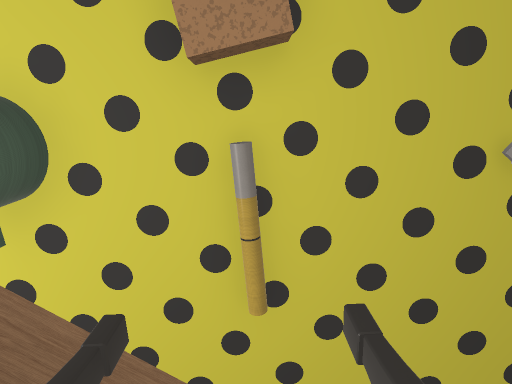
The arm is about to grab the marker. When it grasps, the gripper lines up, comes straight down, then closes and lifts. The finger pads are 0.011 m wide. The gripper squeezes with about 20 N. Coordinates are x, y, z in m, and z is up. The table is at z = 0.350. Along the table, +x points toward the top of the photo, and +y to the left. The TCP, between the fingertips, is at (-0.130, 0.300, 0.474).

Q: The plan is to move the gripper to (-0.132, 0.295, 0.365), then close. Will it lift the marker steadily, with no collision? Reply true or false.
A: false

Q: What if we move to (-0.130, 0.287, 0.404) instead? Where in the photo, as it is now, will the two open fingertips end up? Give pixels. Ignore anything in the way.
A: (190, 252) and (329, 246)

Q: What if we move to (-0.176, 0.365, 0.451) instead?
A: (26, 375) and (197, 367)

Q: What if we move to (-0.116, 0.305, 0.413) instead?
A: (157, 238) and (305, 231)

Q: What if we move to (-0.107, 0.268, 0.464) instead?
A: (207, 263) and (415, 254)

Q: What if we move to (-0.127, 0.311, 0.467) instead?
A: (106, 309) and (312, 300)

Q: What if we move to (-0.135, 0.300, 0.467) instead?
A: (135, 327) and (337, 318)

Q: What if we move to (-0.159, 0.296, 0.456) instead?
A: (155, 353) and (335, 345)
